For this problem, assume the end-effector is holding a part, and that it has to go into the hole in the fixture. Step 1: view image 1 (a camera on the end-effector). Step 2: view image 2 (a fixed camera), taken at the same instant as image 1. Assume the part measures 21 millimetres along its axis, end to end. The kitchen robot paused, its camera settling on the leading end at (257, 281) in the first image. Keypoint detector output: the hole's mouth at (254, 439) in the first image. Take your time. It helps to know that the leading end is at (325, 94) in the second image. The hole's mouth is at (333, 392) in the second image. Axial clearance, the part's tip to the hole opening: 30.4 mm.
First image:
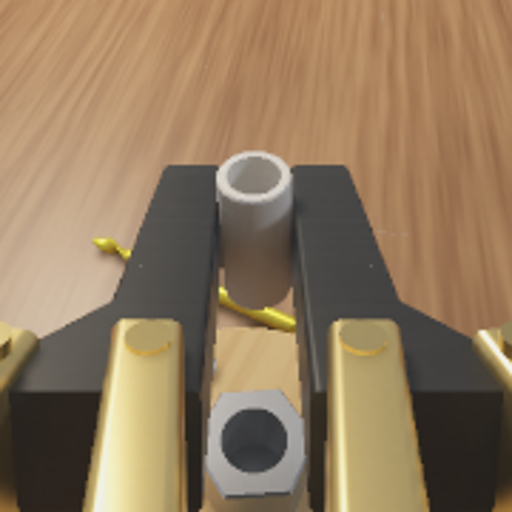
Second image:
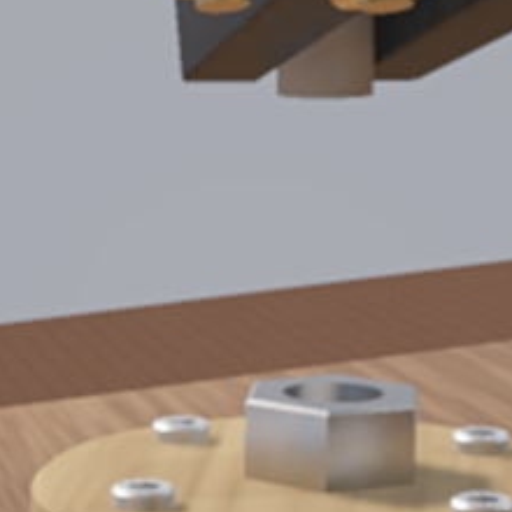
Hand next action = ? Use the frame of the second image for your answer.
Move the part 2 mm right and 5 mm to the near side. Then slide it straight in.
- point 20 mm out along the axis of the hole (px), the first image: (253, 359)
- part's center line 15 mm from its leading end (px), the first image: (254, 205)
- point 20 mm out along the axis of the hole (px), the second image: (337, 200)
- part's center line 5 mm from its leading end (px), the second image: (325, 45)
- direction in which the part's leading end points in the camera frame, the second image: [0.01, 0.98, 0.20]
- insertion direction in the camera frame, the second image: [-0.02, 0.98, 0.19]
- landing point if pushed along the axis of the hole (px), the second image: (318, 382)
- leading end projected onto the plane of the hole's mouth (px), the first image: (257, 408)
